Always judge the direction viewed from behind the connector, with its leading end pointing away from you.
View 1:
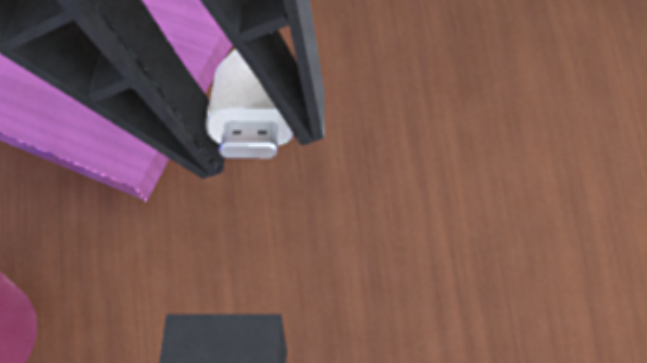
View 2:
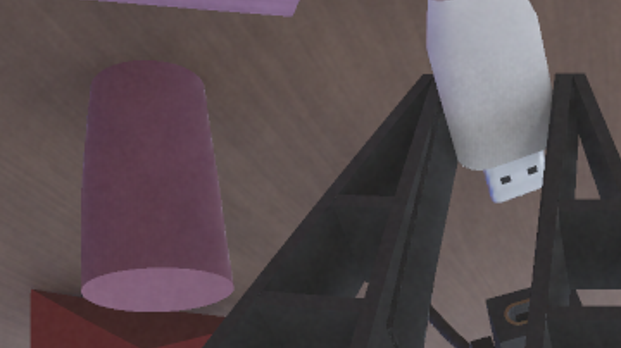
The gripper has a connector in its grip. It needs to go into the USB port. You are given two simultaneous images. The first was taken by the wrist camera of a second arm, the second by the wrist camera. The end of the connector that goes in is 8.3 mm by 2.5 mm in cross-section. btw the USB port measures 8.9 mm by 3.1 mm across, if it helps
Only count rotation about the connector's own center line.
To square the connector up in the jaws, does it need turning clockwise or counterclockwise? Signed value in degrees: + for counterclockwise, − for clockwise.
-26

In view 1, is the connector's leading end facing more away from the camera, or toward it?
Toward
